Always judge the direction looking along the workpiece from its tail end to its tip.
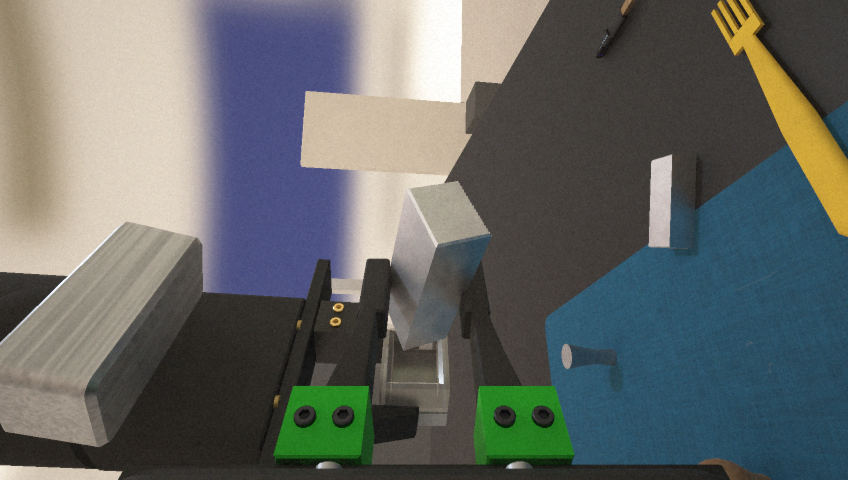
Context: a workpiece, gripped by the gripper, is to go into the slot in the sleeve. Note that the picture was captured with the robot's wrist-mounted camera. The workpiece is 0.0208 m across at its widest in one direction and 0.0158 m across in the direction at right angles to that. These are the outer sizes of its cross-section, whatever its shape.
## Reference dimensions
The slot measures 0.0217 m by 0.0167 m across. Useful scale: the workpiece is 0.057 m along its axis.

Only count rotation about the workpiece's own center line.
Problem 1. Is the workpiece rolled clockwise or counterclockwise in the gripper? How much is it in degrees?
22° counterclockwise
